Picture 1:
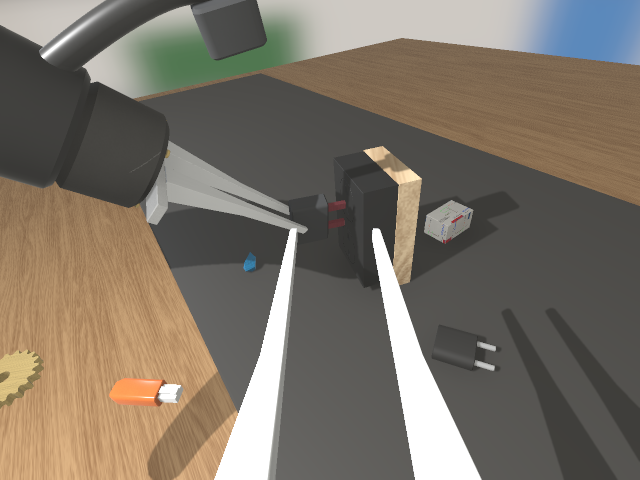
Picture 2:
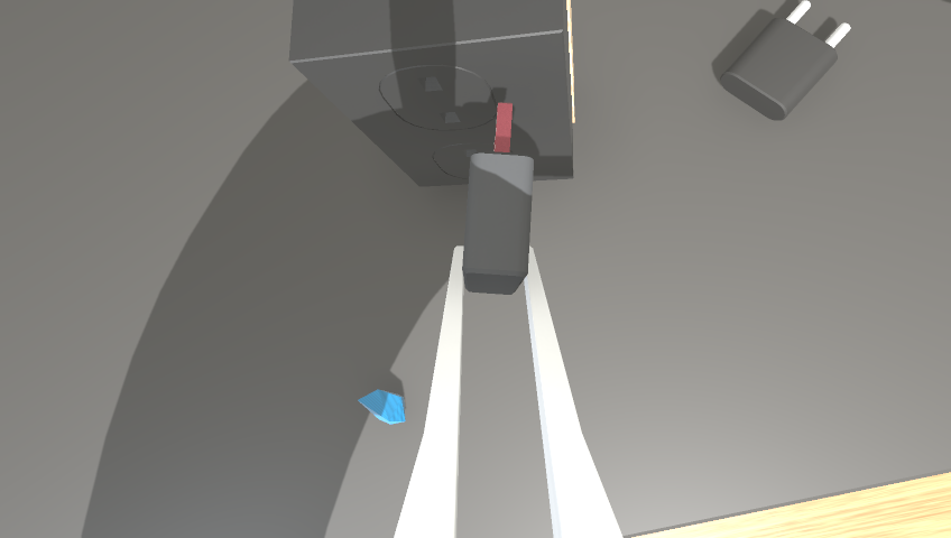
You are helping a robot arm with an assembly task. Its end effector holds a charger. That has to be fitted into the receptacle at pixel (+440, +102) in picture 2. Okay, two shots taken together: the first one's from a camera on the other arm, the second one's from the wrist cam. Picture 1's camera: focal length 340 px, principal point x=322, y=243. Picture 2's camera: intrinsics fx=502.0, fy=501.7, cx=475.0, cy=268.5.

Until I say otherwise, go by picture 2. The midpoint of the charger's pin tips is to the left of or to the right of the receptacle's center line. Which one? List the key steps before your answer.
Tip at x=502, y=124, receptacle at x=440, y=102
Gap along the axis ≈ 9.3 mm
Pushed straight in, it lands at x=502, y=95
Its miss has a component of 61.9 px to the right
Scale that way ≈ 3.27 px/mm
Offset = 61.9 / 3.27 = 18.9 mm
Answer: right
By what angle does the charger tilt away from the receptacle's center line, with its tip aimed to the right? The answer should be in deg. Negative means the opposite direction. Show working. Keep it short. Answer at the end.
Tip at x=502, y=124
30 mm back along its center line: x=496, y=222
If it were straight, that would be at x=501, y=222
The difference has a component of 5.6 px to the left
At about 3.45 px/mm, that's 5.6 / 3.45 = 1.6 mm
Its tail end leans asin(1.6 / 30) = 3° that way, so its tip points to the right
Answer: 3
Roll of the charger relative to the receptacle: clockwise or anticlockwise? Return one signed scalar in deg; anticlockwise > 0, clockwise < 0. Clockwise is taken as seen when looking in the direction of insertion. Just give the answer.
-12
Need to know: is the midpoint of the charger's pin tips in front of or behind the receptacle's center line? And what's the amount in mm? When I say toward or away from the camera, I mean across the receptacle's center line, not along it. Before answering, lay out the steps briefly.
Picture 2: tip at x=502, y=124, receptacle at x=440, y=102
Picture 1: tip at x=344, y=213, receptacle at x=346, y=200
Let g be the gap along the axis, d the offset away from picture 2's camera, and s the offset to the right in picture 2
s ≈ 18.9 mm
In picture 2 it looks 5.4 mm out along the axis: 0.89 g + 0.45 d - 0.03 s = 5.4
In picture 1 it looks 10.3 mm across the axis (down is positive): 0.69 d + 0.73 s = 10.3
Solving: g = 9.3 mm, d = -5.1 mm
Answer: in front, 5.1 mm
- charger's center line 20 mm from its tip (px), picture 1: x=323, y=217
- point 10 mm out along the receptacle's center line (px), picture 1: x=336, y=203
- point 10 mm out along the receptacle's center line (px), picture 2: x=439, y=132
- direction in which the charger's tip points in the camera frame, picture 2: [0.07, -0.99, 0.16]
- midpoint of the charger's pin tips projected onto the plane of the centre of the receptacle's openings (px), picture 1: x=354, y=210
